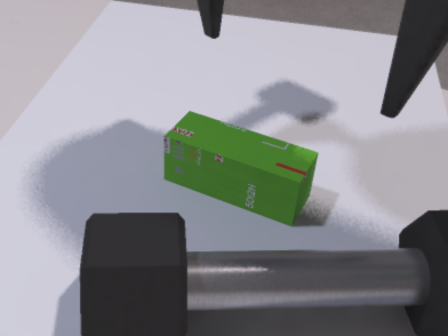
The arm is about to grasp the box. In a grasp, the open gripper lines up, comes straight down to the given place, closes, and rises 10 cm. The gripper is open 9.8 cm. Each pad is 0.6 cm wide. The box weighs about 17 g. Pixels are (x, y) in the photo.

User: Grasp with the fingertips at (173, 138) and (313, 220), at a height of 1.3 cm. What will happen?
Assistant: It's held firmly, and lifts cleanly.
